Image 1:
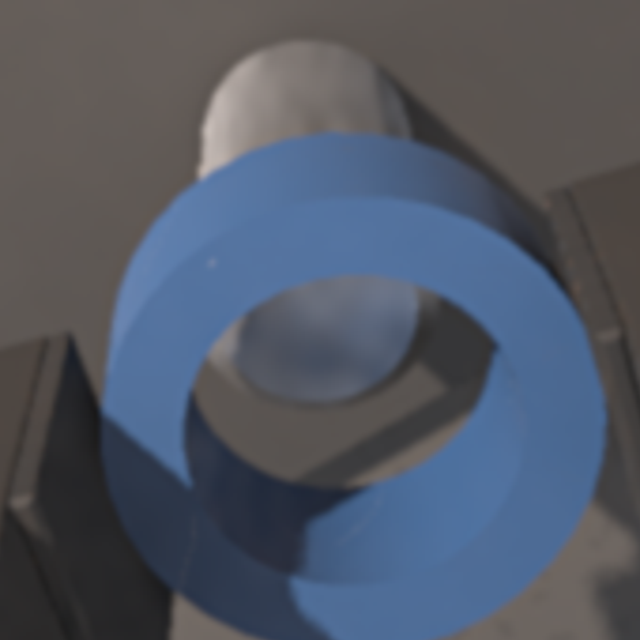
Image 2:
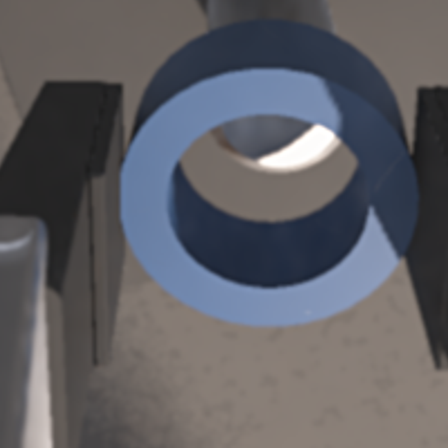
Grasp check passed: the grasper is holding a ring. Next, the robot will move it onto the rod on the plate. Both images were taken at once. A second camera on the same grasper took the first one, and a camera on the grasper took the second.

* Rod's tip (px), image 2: (279, 111)
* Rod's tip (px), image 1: (315, 311)
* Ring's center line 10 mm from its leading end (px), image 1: (349, 405)
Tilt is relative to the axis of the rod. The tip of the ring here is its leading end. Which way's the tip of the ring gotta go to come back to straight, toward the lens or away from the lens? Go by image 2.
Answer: Away
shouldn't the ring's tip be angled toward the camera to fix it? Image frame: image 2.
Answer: no
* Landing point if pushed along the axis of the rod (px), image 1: (336, 300)
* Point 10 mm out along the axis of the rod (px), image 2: (283, 145)
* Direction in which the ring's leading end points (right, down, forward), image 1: [-0.03, -0.30, 0.95]
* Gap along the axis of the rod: 8.6 mm
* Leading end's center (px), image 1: (340, 348)
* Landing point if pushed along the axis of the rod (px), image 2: (265, 114)
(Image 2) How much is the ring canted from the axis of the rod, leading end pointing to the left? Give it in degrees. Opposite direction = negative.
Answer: -3
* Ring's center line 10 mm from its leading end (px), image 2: (267, 183)
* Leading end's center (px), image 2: (268, 142)
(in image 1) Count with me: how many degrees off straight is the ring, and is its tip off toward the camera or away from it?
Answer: 3 degrees, away from the camera.
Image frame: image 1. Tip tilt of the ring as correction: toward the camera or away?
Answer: As correction, the tip should be tilted 3° toward the camera.
